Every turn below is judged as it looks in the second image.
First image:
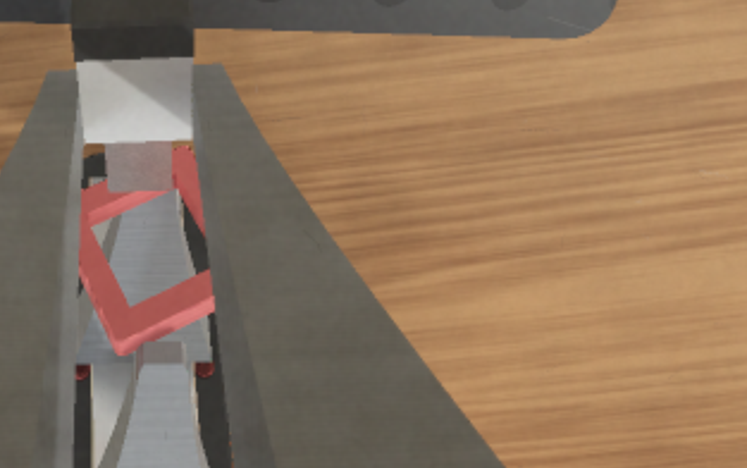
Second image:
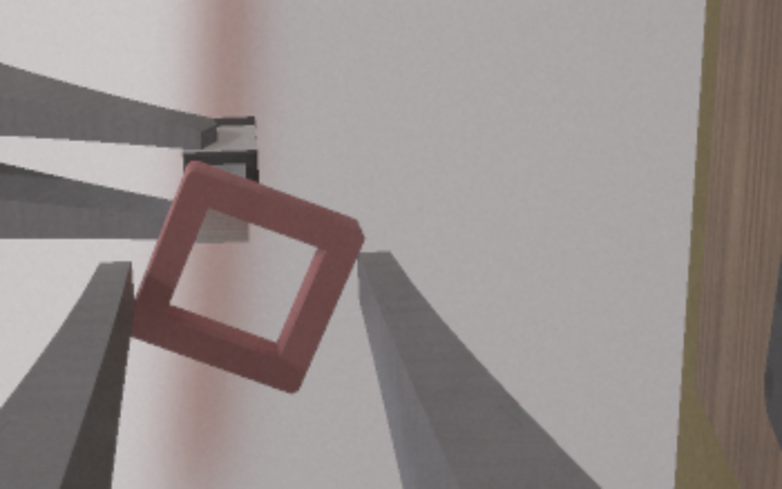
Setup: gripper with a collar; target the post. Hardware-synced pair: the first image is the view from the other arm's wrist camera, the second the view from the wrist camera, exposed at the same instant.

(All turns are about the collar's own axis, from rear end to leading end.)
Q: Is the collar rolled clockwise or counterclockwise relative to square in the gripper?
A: clockwise
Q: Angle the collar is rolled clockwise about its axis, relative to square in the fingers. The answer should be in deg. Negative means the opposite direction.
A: 24.0
